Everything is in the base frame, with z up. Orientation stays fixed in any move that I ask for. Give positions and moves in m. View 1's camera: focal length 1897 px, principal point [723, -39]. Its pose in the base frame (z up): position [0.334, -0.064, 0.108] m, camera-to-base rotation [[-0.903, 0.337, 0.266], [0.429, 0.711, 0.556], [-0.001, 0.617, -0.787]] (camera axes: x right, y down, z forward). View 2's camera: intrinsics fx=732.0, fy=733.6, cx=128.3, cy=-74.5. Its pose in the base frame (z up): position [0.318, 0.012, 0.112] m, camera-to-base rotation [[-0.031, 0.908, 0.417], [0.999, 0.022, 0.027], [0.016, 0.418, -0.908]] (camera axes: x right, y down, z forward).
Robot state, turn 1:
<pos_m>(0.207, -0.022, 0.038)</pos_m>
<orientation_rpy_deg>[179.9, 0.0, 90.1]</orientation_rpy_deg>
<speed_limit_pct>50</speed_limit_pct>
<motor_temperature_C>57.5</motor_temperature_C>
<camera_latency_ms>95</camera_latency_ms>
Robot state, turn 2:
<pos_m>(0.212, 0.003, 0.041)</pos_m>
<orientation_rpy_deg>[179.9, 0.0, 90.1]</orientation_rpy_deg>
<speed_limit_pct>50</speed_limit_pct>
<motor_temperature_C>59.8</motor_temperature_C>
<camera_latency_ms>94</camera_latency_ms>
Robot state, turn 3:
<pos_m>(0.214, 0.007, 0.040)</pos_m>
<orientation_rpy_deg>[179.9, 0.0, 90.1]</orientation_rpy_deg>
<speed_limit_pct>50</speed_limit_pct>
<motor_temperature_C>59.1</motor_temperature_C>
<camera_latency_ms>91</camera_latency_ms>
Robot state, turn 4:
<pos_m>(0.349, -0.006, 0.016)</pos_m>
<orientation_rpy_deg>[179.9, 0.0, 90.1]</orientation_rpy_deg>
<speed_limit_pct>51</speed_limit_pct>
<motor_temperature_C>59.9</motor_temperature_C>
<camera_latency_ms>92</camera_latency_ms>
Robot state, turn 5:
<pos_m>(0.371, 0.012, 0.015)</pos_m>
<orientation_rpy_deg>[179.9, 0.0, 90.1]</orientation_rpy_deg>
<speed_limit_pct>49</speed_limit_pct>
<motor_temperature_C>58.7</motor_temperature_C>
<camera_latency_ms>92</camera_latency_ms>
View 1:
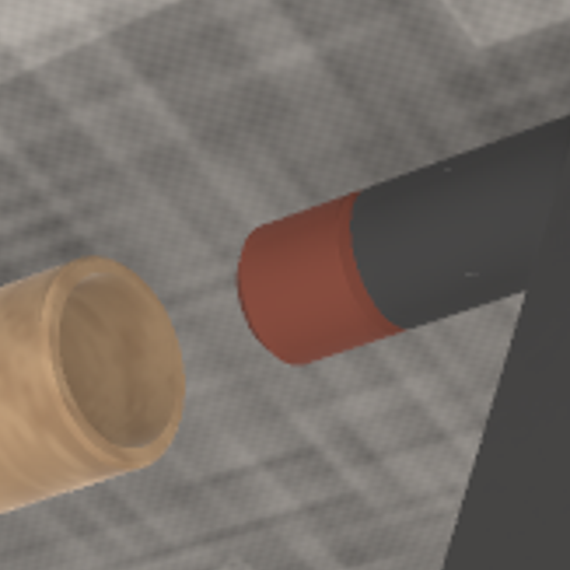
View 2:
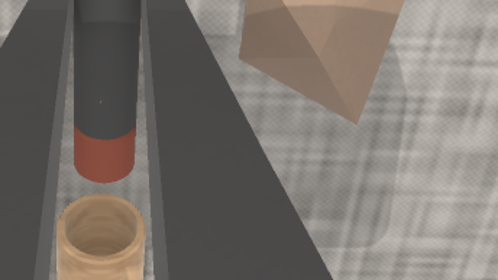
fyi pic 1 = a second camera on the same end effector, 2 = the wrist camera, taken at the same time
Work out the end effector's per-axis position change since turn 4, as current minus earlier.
(0.022, 0.018, -0.001)
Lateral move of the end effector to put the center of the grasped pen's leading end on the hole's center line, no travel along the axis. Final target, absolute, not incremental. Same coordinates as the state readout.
(0.371, 0.012, 0.016)
